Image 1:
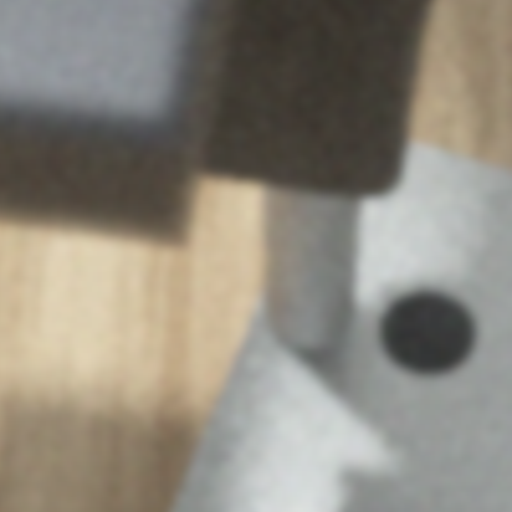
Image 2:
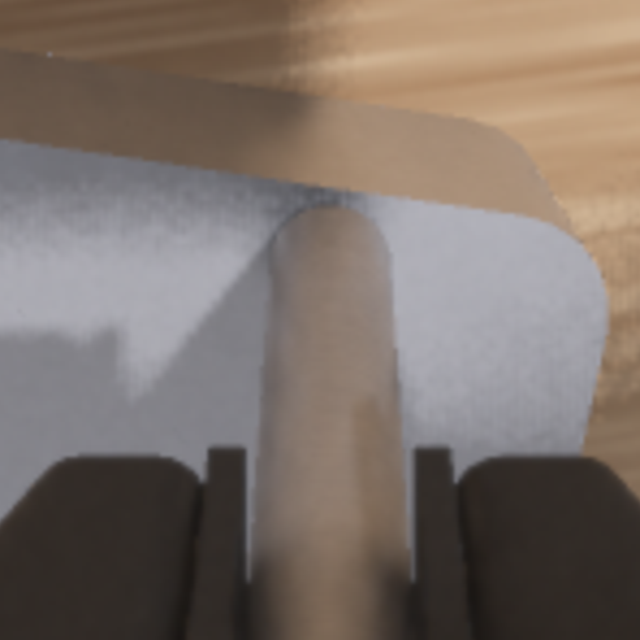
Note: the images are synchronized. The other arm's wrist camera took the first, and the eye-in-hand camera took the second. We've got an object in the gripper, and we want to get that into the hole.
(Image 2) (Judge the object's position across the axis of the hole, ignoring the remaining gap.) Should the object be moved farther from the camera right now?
Yes
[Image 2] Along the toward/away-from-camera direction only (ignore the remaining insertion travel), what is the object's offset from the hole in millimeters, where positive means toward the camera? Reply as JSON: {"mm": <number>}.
{"mm": 8.7}
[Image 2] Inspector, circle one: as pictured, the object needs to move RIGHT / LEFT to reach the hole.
Left
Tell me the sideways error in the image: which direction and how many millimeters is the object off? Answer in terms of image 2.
Right, 2.6 mm
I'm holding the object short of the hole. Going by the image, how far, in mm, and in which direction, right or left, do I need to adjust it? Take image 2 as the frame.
2.6 mm, left
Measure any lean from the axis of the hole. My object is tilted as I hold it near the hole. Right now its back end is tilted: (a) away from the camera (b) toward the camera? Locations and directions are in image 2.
b
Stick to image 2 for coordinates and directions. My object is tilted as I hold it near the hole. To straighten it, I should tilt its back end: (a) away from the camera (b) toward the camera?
a
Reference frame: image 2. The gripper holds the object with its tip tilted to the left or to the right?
The tip is tilted to the right.
